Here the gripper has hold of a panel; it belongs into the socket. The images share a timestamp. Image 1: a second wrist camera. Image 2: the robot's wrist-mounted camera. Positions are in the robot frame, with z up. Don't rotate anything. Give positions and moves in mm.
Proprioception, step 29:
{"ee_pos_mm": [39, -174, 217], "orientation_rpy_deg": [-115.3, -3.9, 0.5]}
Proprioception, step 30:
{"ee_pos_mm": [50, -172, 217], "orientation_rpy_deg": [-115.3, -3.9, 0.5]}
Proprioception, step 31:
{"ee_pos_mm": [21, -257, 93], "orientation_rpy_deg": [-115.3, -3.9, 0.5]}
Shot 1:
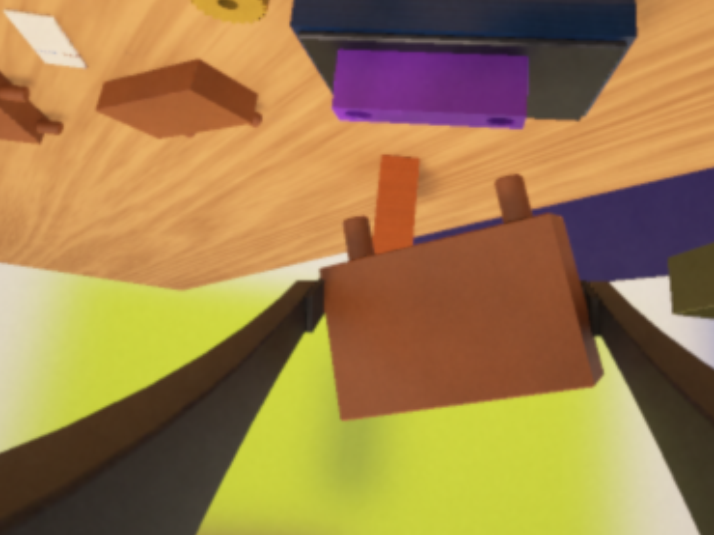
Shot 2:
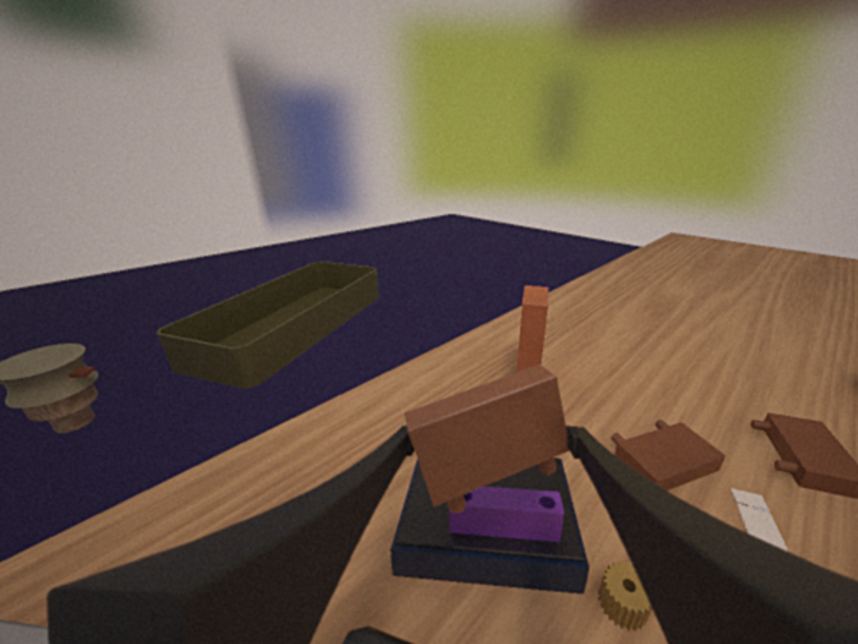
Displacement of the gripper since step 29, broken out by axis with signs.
[-18, -83, -124]

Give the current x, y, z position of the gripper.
[21, -257, 93]
